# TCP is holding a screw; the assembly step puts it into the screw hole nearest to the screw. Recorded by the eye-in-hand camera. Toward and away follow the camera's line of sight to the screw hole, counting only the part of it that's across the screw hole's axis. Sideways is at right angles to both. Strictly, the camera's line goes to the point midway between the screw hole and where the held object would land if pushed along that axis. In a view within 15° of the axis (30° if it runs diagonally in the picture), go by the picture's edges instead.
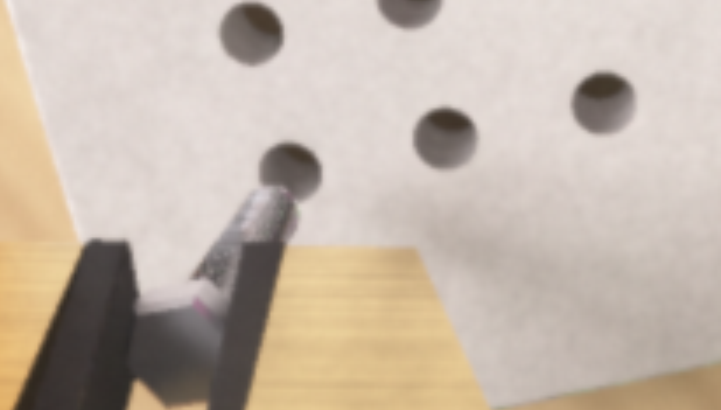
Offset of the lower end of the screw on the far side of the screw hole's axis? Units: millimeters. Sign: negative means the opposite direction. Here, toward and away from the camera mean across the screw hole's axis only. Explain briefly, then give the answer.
Tip at (271, 212), screw hole at (290, 173)
Gap along the axis ≈ 6.2 mm
Pushed straight in, it lands at (289, 174)
Its miss has a component of 1.8 px away from the camera
Scale that way ≈ 17.71 px/mm
Offset = 1.8 / 17.71 = 0.1 mm
So: +0.1

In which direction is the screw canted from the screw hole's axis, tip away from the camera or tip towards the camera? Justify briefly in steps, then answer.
If it were straight, the screw would be seen about 21° from end-on
It's seen about 23° from end-on
Its back end leans 23 - 21 = 2° away from the camera, so its tip points towards the camera
So: Towards

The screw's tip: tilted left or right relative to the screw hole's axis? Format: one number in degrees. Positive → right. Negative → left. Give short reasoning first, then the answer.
Tip at (271, 212)
10 mm back along its center line: (224, 286)
If it were straight, that would be at (238, 286)
The difference has a component of 12.9 px left
At about 22.58 px/mm, that's 12.9 / 22.58 = 0.6 mm
Its back end leans asin(0.6 / 10) = 3° that way, so its tip points right
So: +3
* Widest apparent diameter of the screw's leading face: 60 px
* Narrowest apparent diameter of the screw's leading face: 55 px
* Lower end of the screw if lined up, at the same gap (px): (273, 211)
